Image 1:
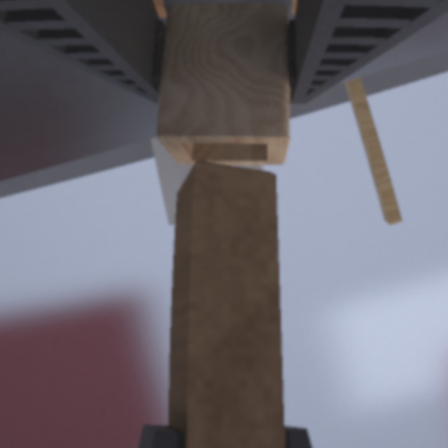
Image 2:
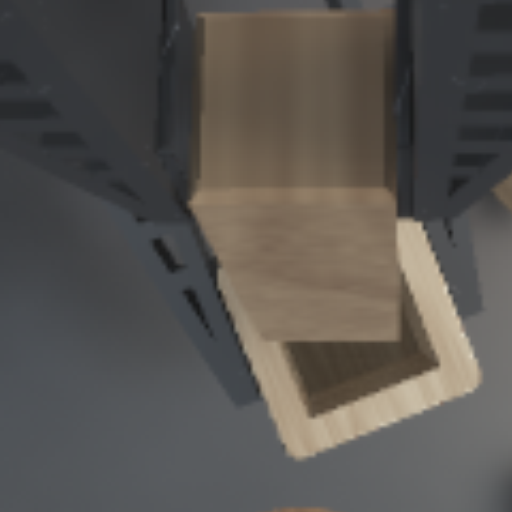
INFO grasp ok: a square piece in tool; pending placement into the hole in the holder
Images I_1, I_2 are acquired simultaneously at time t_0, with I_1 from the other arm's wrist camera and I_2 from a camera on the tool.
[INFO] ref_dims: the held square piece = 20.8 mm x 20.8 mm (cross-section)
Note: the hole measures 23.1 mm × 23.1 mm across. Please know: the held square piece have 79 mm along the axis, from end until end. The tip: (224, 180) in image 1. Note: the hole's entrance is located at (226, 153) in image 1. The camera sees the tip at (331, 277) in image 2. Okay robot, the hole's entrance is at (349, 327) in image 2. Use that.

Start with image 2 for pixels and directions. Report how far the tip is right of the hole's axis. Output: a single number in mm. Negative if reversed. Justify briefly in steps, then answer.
Tip at (331, 277), hole at (349, 327)
Gap along the axis ≈ 9.4 mm
Pushed straight in, it lands at (330, 276)
Its miss has a component of 19.1 px left
Scale that way ≈ 6.16 px/mm
Offset = 19.1 / 6.16 = 3.1 mm
Answer: -3.1
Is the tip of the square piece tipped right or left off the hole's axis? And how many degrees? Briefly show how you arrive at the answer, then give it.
Tip at (331, 277)
50 mm back along its center line: (310, 183)
If it were straight, that would be at (341, 283)
The difference has a component of 31.1 px left
At about 8.35 px/mm, that's 31.1 / 8.35 = 3.7 mm
Its back end leans asin(3.7 / 50) = 4° that way, so its tip points right
Answer: Right, 4°
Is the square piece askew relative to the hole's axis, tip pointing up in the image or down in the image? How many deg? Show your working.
Tip at (331, 277)
50 mm back along its center line: (310, 183)
If it were straight, that would be at (341, 283)
The difference has a component of 100.0 px up in the image
At about 8.35 px/mm, that's 100.0 / 8.35 = 12.0 mm
Its back end leans asin(12.0 / 50) = 14° that way, so its tip points down in the image
Answer: Down, 14°
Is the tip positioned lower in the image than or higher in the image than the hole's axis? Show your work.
Tip at (331, 277), hole at (349, 327)
Gap along the axis ≈ 9.4 mm
Pushed straight in, it lands at (330, 276)
Its miss has a component of 51.5 px up in the image
Scale that way ≈ 6.15 px/mm
Offset = 51.5 / 6.15 = 8.4 mm
Answer: Higher
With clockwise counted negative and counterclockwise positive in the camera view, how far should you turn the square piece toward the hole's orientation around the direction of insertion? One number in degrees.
+21°
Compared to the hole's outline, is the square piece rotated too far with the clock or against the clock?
with
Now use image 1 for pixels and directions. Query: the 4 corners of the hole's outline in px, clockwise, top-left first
(179, 142), (267, 143), (267, 161), (191, 160)
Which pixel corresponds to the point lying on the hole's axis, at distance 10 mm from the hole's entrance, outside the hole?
(225, 187)
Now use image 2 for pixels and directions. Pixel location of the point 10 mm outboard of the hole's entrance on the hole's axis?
(351, 331)
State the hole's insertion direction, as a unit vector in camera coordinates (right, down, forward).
[-0.10, 0.09, 0.99]
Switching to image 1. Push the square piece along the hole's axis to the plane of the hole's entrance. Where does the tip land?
(225, 145)
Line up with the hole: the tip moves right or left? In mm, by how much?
Right, 0.5 mm
